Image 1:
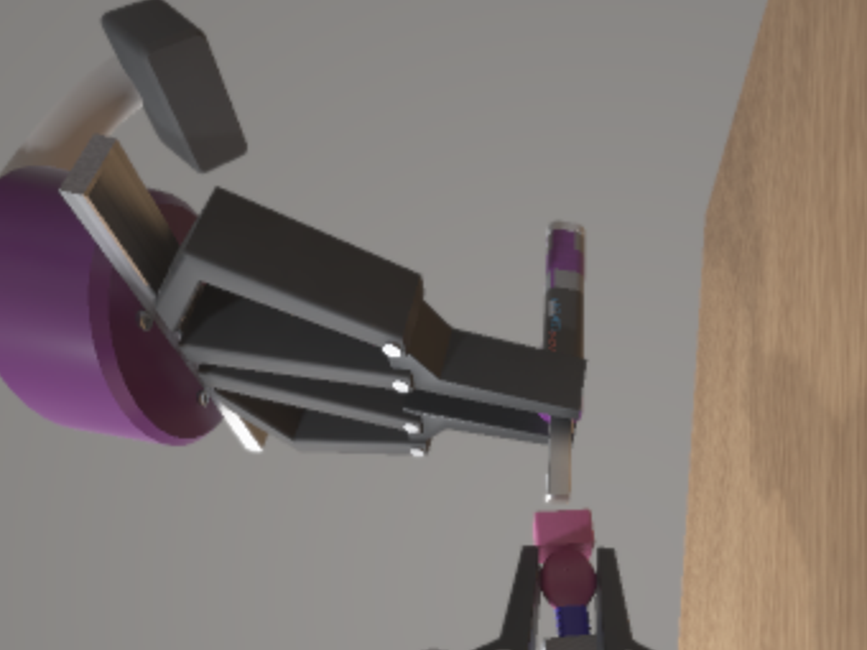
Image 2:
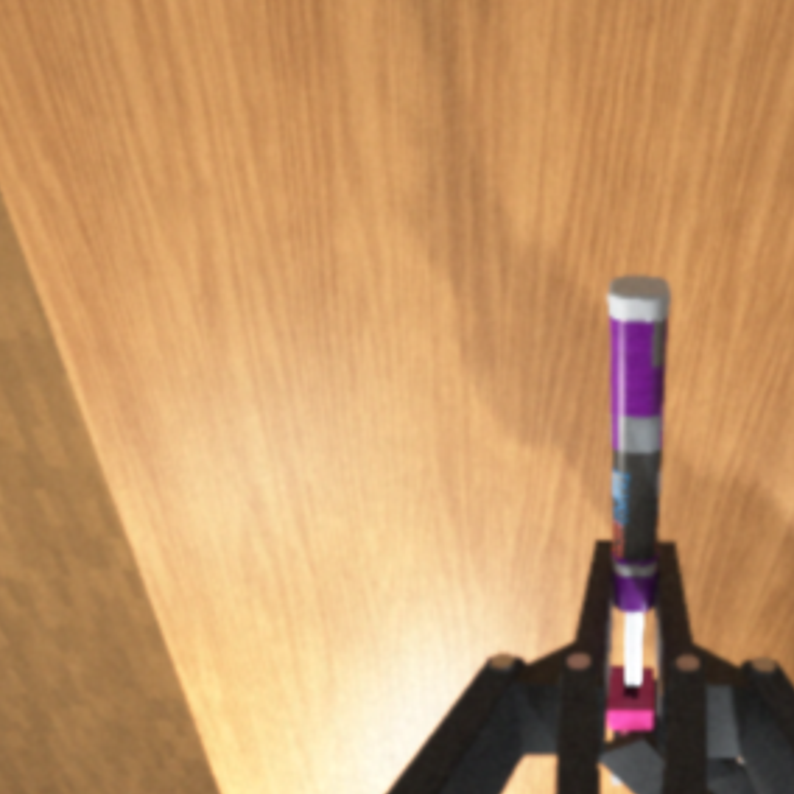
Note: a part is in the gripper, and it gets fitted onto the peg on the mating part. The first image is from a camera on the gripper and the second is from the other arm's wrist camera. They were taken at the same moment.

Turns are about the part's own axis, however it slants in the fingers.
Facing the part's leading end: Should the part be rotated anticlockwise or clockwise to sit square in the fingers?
Clockwise

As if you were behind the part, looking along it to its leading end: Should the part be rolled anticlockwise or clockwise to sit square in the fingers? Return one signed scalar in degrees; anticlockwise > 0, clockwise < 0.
5

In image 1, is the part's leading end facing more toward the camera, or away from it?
Away
